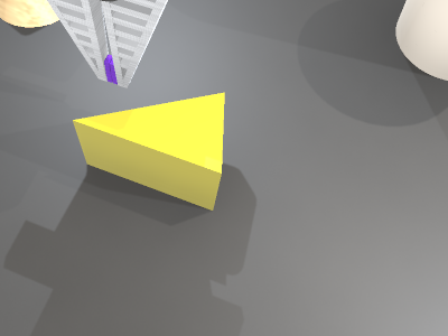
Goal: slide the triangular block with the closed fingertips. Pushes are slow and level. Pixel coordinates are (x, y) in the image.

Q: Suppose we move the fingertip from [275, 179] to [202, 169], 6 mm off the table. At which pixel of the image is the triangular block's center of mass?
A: [172, 150]

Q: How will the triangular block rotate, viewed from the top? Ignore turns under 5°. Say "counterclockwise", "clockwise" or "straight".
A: straight
